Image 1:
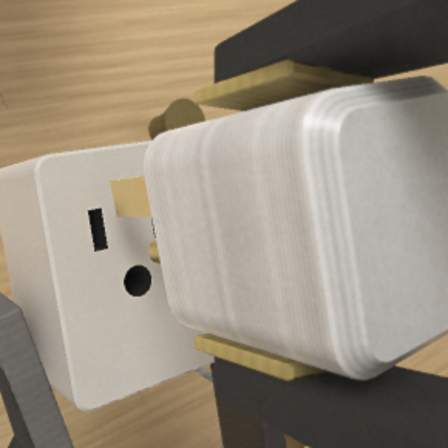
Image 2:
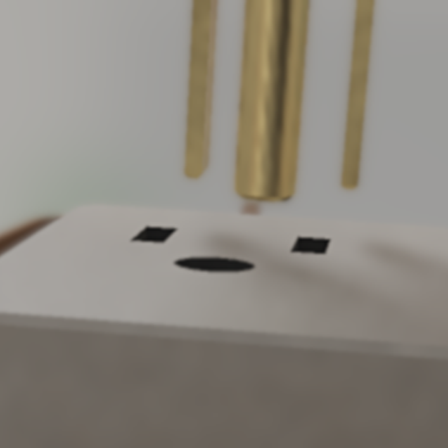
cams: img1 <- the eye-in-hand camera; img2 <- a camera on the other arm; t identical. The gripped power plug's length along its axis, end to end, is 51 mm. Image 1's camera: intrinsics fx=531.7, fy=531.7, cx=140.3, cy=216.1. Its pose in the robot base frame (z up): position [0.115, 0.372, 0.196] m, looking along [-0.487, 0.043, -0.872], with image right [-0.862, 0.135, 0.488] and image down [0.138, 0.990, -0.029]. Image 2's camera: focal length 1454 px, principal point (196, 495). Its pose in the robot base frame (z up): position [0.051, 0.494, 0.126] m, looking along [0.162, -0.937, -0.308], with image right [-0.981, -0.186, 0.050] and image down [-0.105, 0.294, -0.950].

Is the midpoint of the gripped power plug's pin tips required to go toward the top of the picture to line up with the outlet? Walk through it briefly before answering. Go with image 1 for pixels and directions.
Leading end at (152, 218), outlet at (133, 250)
Gap along the axis ≈ 4.2 mm
Pushed straight in, it lands at (140, 218)
Its miss has a component of 31.9 px toward the top of the picture
Scale that way ≈ 5.35 px/mm
Offset = 31.9 / 5.35 = 6.0 mm
=> no
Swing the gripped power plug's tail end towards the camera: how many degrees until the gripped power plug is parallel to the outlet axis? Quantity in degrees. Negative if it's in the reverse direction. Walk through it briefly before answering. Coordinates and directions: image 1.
Leading end at (152, 218)
50 mm back along its center line: (412, 220)
If it were straight, that would be at (409, 222)
The difference has a component of 2.6 px further from the camera
At about 6.29 px/mm, that's 2.6 / 6.29 = 0.4 mm
Its tail end leans asin(0.4 / 50) = 0° that way
=> 0
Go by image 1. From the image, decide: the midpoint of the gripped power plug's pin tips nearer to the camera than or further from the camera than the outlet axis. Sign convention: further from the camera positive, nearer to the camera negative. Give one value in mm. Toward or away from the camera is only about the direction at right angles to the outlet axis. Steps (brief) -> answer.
Image 1: leading end at (152, 218), outlet at (133, 250)
Image 2: leading end at (268, 188), outlet at (224, 250)
Let g be the gap along the axis, d the offset away from image 1's camera, and s the offset downward in image 1
s ≈ -6.0 mm
In image 1 it looks 2.7 mm out along the axis: 0.48 g + 0.87 d + 0.05 s = 2.7
In image 2 it looks 5.0 mm out along the axis: 0.98 g - 0.06 d - 0.16 s = 5.0
Solving: g = 4.2 mm, d = 1.1 mm
=> 1.1
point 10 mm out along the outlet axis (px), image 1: (161, 253)
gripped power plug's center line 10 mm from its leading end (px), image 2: (277, 57)
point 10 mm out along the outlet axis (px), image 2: (231, 117)
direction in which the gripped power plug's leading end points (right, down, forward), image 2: [-0.05, 0.94, 0.34]
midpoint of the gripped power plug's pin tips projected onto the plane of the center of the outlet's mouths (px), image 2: (265, 241)
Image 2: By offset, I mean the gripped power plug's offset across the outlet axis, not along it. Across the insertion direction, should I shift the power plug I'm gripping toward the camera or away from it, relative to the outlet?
I should shift it toward the camera.
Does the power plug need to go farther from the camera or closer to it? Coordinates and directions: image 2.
Closer to the camera, by 5.2 mm.
